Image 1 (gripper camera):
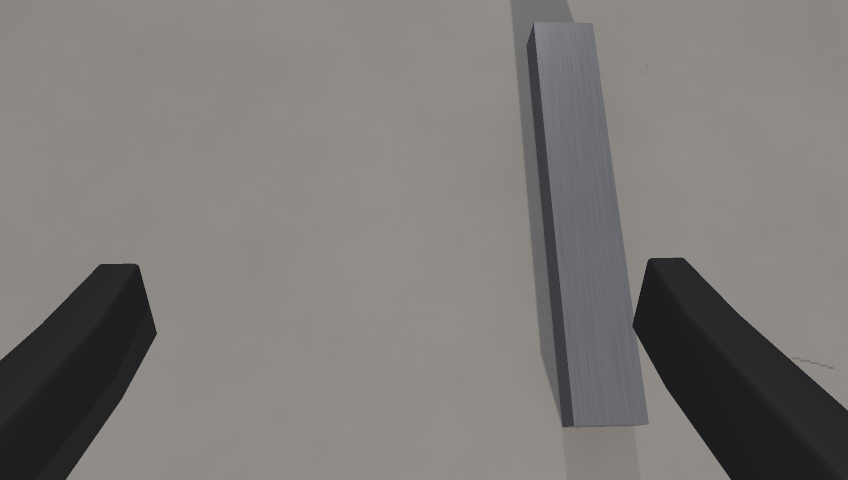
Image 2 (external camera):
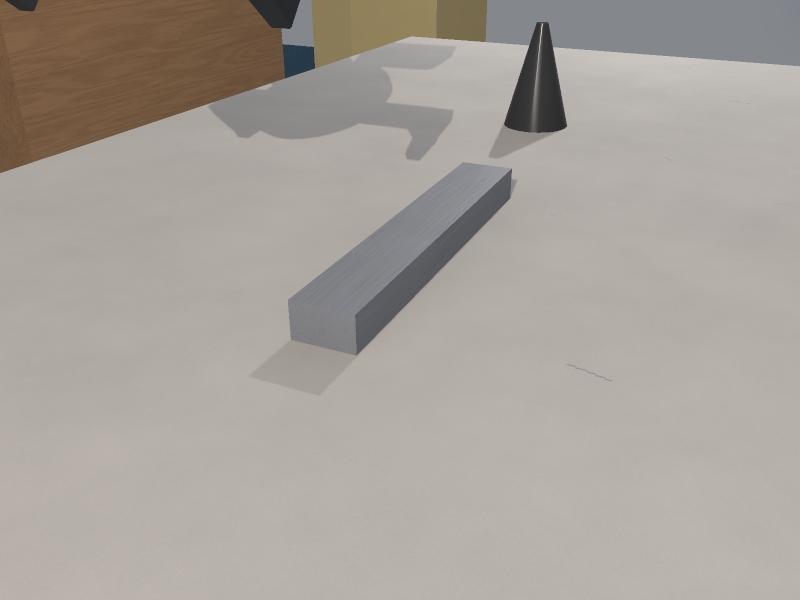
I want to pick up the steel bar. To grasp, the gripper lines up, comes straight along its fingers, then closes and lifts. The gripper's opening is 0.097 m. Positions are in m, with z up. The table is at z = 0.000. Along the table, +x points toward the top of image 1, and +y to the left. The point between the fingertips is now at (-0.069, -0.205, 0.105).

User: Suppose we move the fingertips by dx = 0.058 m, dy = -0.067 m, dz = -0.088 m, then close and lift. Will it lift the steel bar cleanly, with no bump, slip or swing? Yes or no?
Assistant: Yes

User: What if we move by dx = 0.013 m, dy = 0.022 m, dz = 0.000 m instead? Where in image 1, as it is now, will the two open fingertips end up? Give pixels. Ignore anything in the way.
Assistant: (47, 235) and (527, 231)

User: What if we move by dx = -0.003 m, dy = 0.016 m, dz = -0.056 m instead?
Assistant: (166, 357) and (511, 351)
